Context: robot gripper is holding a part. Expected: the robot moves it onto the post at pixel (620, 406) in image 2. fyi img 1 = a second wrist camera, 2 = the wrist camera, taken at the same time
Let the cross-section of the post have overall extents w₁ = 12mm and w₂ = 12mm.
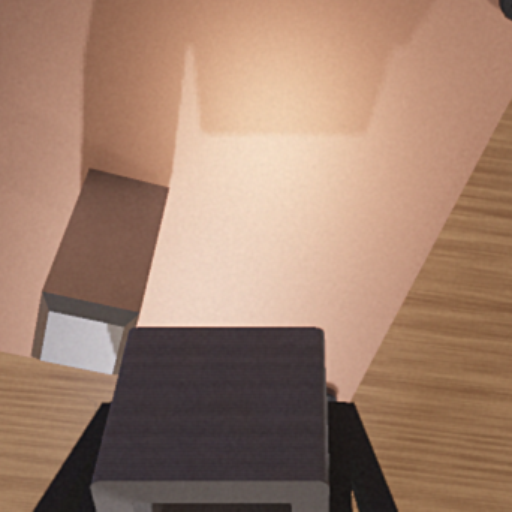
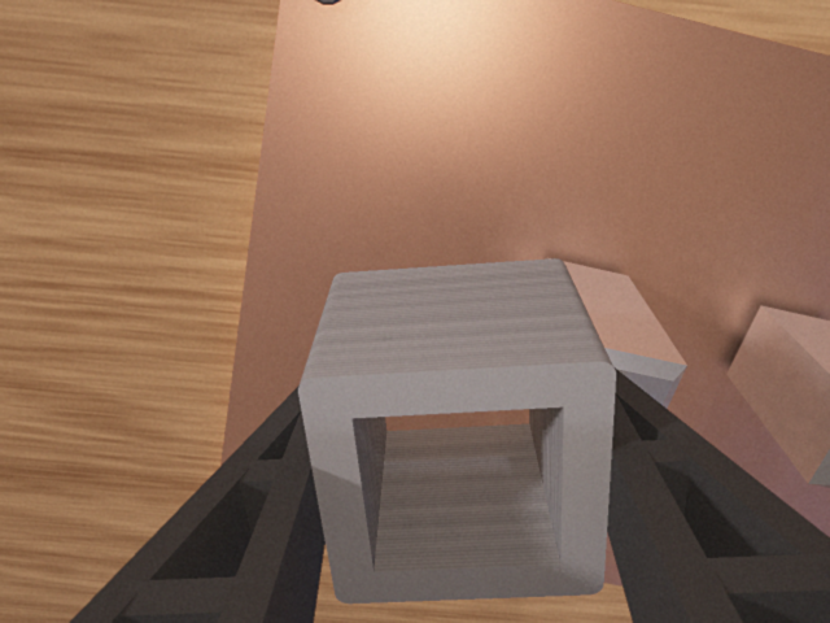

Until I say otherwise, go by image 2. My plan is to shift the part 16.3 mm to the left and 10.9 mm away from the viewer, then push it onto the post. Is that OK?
Not yet. That move goes the wrong way. Turn the part 17° clockwise, as seen from its rear end. Shift the part 16.3 mm to the right and 10.9 mm away from the viewer. Then slide it straight on.
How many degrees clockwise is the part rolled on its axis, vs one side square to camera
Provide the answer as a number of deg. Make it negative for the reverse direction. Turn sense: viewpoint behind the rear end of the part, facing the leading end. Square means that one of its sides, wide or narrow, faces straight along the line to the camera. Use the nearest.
0
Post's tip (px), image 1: (81, 344)
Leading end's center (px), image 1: (231, 389)
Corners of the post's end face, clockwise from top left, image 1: (49, 311), (124, 327), (111, 374), (40, 360)
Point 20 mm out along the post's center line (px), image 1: (36, 491)
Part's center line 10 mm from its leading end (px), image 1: (225, 458)
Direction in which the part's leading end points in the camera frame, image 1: [0.00, -0.57, 0.82]
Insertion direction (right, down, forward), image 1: [0.00, -0.57, 0.82]
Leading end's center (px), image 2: (453, 365)
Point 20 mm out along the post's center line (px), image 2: (677, 536)
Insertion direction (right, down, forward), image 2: [0.03, -0.44, 0.90]
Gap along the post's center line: 1.2 mm
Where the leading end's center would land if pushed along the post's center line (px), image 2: (453, 360)
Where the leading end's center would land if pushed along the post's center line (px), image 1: (232, 382)
